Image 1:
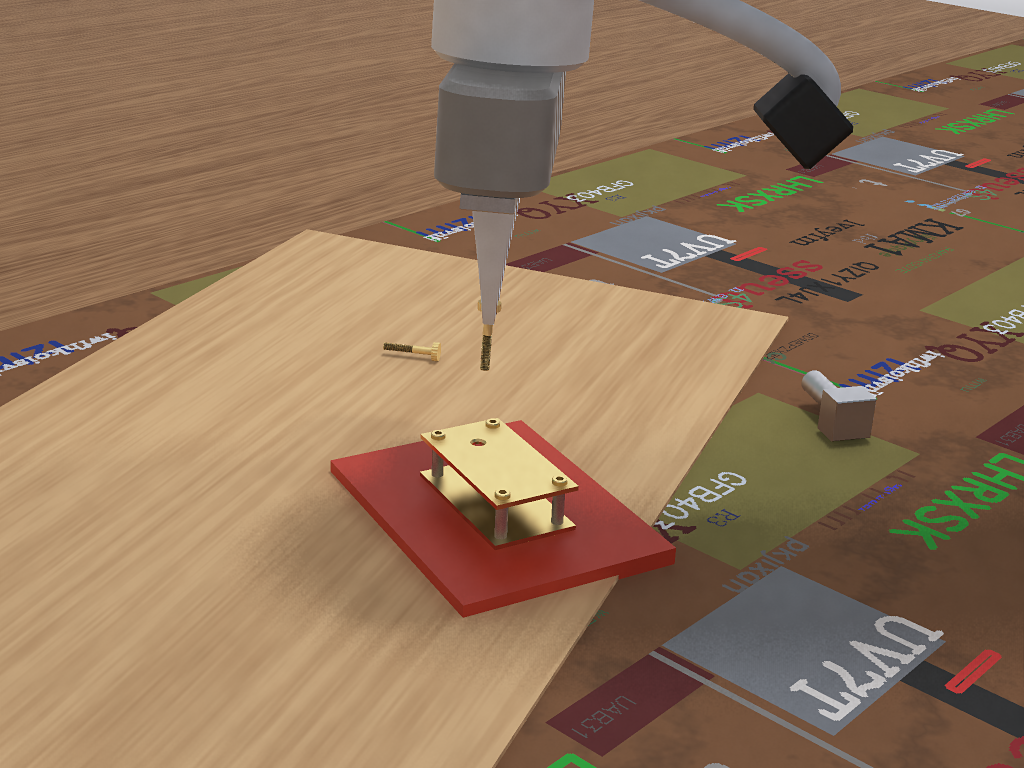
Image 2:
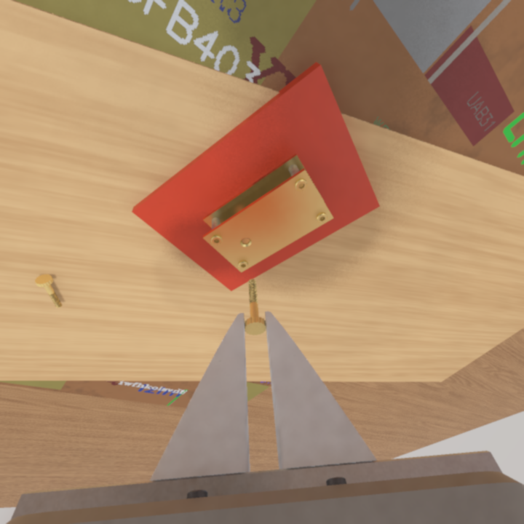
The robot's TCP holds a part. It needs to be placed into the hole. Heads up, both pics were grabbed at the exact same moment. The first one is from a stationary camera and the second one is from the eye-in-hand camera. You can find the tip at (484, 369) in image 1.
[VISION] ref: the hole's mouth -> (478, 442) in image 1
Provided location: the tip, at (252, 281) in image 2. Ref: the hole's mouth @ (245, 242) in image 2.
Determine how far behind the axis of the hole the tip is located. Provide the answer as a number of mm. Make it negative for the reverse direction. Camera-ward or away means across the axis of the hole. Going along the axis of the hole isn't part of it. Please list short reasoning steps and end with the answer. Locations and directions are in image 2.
Image 2: tip at (252, 281), hole at (245, 242)
Image 1: tip at (484, 369), hole at (478, 442)
Let g be the gap along the axis, d the offset away from image 2's camera, and s the offset to the right in image 2
s ≈ 0.0 mm
In image 2 it looks 20.0 mm out along the axis: 0.63 g + 0.77 d = 20.0
In image 1 it looks 29.8 mm out along the axis: 0.89 g - 0.46 s = 29.8
Solving: g = 33.5 mm, d = -1.4 mm
So: -1.4
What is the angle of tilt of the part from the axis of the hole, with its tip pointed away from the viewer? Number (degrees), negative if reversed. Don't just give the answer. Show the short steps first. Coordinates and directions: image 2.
Tip at (252, 281)
20 mm back along its center line: (254, 312)
If it were straight, that would be at (257, 313)
The difference has a component of 1.0 px toward the viewer
At about 1.32 px/mm, that's 1.0 / 1.32 = 0.8 mm
Its tail end leans asin(0.8 / 20) = 2° that way, so its tip points away from the viewer
So: 2
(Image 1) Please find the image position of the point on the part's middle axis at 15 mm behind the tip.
(487, 334)
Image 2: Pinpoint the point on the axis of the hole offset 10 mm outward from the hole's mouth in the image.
(247, 253)
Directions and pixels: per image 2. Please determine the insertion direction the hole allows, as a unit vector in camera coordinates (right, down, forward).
[-0.14, -0.69, 0.71]
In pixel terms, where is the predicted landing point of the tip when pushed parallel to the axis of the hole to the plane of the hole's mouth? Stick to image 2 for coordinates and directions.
(245, 240)
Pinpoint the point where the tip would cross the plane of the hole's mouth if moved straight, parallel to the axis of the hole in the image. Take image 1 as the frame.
(482, 442)
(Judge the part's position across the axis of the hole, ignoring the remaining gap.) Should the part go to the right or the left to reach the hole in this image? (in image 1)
The left
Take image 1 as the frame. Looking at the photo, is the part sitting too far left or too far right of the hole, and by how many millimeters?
Too far right, 1.6 mm
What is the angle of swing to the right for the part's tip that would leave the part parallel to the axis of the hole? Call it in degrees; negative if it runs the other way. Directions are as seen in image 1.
2
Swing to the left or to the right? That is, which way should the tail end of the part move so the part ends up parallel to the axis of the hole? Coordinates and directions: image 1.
Left
